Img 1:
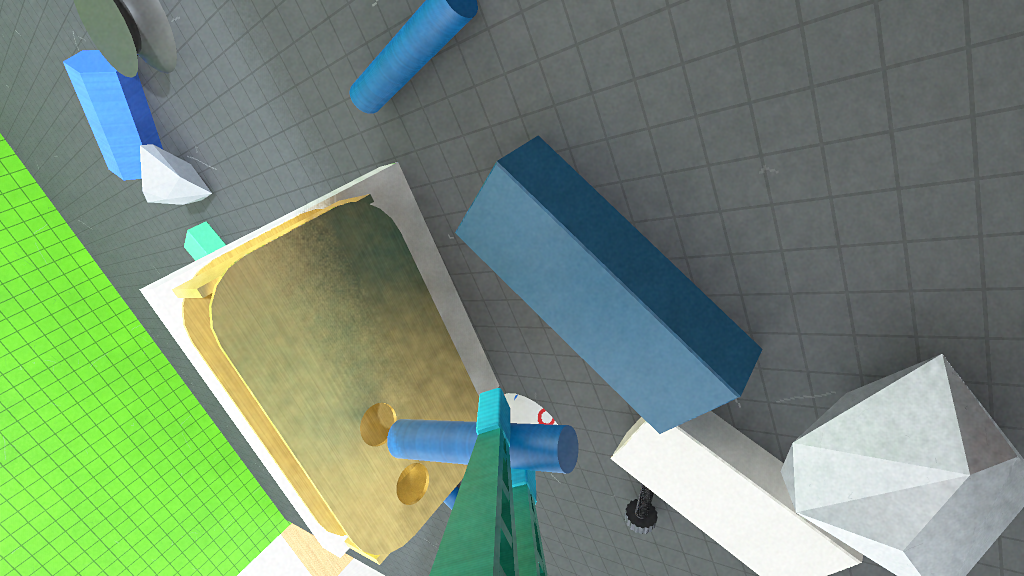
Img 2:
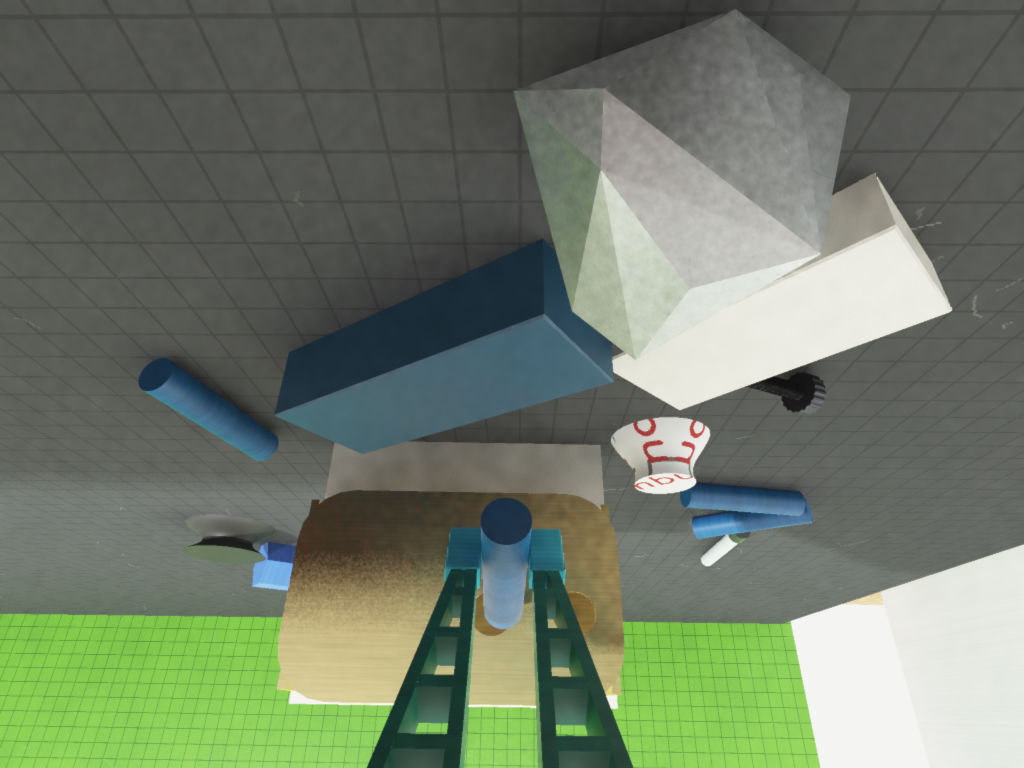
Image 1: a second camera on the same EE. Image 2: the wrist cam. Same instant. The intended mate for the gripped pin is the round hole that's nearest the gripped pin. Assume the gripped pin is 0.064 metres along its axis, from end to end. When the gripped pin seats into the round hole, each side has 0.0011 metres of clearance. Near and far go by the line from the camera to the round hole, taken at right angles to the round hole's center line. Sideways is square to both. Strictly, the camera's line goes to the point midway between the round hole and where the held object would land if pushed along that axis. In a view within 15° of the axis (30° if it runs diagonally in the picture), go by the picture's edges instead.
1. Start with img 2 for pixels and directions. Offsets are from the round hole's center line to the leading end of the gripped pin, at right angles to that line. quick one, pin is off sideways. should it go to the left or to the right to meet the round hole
to the left
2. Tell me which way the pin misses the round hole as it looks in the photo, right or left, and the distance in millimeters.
Right, 4.0 millimeters
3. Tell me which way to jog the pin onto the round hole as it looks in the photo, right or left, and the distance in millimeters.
Left, 4.0 millimeters
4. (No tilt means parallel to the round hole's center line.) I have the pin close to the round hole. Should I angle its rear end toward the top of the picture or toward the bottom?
Bottom
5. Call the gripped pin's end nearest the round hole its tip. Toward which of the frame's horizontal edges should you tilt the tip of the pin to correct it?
Toward the top edge
